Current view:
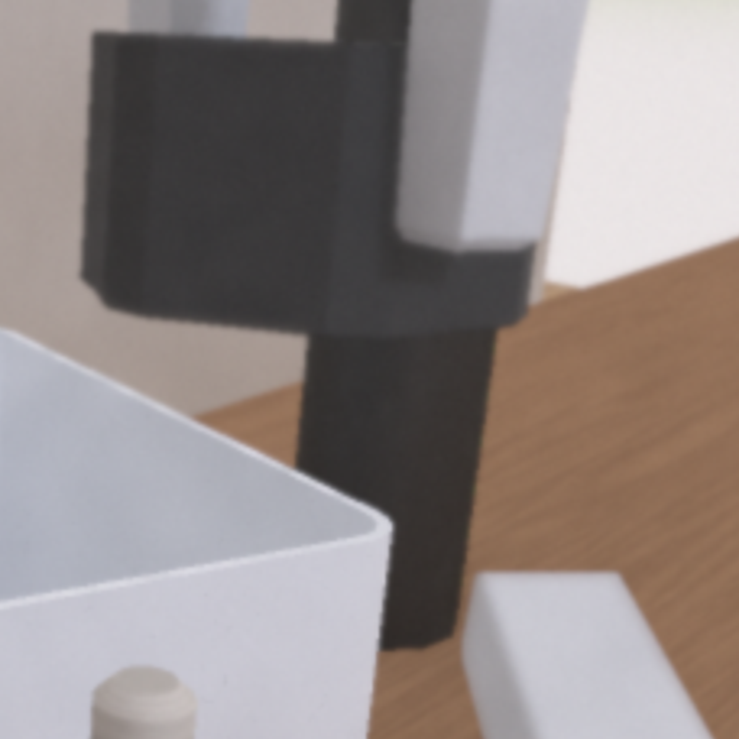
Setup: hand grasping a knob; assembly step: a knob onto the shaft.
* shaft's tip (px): [145, 680]
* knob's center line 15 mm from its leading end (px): [314, 79]
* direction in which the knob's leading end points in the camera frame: [-0.04, 0.95, 0.30]
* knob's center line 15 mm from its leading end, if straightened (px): [316, 81]
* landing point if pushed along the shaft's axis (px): [261, 664]
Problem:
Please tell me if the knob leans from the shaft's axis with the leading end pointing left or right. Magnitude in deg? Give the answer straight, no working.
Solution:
0°
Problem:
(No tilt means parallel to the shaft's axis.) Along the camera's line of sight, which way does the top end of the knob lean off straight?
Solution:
Away from the camera
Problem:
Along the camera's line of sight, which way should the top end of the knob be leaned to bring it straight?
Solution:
Toward the camera
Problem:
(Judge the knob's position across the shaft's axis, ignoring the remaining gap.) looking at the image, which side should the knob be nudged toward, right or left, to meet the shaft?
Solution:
left
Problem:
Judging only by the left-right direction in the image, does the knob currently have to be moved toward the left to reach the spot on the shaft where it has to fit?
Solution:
Yes
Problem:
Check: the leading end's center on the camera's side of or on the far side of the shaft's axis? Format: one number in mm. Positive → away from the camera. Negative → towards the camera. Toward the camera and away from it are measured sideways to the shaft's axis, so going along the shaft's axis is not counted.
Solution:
4.6
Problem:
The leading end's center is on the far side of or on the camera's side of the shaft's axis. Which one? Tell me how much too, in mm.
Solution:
far side, 4.6 mm
